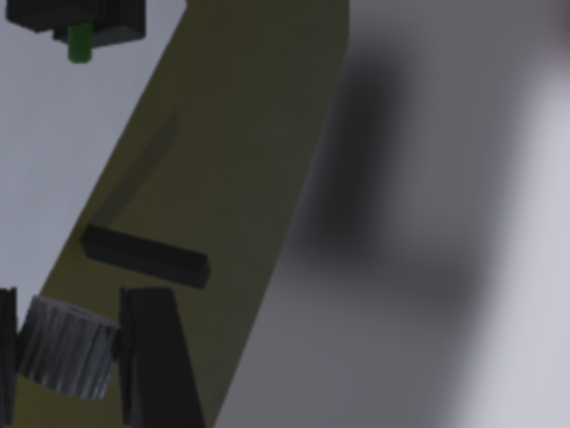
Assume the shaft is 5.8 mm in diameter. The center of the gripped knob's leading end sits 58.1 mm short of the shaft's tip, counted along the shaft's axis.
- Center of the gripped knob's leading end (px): (80, 312)
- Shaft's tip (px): (80, 61)
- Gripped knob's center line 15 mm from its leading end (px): (58, 373)
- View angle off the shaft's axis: 76.0°
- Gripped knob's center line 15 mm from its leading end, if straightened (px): (80, 377)
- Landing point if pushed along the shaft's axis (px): (80, 60)
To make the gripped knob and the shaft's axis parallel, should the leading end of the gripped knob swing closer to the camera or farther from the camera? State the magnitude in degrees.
Farther, 1.9°
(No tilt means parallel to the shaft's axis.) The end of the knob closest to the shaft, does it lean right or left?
It leans right.
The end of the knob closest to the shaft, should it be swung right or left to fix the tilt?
It should be swung left.
